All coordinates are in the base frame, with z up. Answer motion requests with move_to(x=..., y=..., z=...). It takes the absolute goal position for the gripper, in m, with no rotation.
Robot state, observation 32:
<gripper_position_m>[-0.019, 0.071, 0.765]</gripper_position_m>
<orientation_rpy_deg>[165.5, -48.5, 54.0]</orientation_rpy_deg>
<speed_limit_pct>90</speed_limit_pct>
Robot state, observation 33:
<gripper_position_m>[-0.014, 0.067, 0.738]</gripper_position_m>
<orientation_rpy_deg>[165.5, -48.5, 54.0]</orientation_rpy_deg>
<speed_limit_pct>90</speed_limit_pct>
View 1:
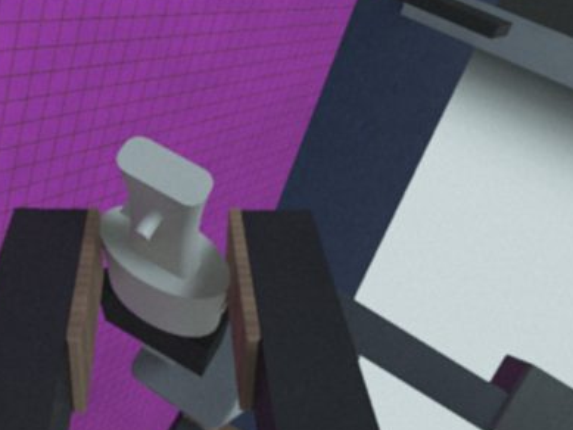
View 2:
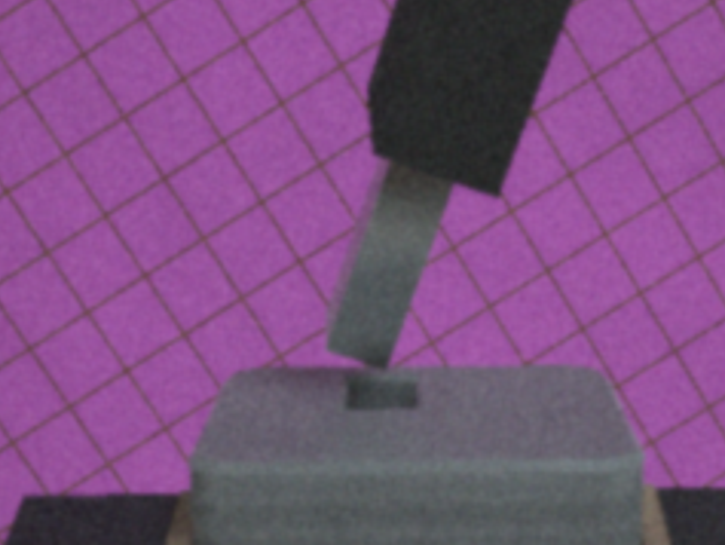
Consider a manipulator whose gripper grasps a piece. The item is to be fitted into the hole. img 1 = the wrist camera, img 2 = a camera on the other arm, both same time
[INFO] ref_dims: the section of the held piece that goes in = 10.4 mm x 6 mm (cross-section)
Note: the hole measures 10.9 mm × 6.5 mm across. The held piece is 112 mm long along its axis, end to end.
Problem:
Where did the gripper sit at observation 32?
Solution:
[-0.019, 0.071, 0.765]
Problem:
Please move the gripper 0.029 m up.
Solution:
move_to(x=-0.014, y=0.067, z=0.767)
